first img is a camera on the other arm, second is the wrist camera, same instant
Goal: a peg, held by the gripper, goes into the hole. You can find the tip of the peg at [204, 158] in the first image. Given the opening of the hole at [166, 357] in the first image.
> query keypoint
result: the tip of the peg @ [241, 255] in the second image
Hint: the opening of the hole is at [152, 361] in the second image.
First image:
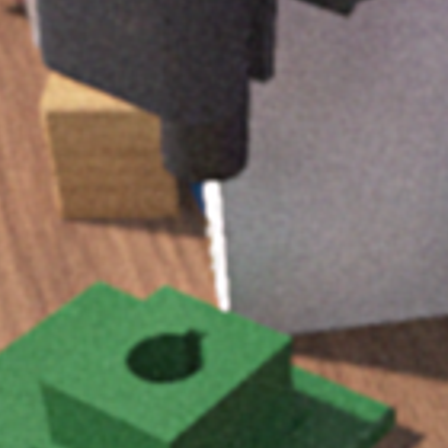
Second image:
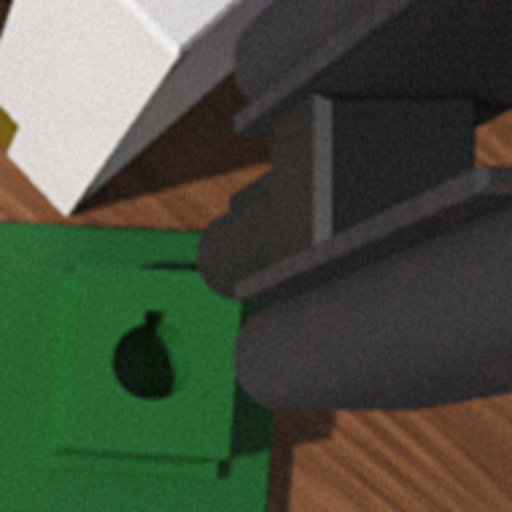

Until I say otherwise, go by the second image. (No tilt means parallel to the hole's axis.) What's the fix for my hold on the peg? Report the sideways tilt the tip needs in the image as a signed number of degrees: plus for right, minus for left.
6°
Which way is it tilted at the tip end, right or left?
left
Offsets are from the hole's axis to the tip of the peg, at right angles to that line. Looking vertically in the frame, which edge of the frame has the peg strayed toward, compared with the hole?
The top edge
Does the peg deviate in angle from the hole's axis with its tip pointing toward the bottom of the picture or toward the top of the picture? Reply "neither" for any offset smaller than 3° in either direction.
neither
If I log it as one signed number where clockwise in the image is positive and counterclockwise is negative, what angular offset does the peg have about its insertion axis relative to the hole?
-5°
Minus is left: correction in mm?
-2.9 mm
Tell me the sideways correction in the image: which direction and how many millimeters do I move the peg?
Left, 2.9 mm
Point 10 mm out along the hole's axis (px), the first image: [158, 291]
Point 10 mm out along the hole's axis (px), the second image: [175, 347]
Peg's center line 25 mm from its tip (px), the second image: [373, 186]
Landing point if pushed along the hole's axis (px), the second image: [175, 303]
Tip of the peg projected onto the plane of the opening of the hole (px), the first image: [219, 332]
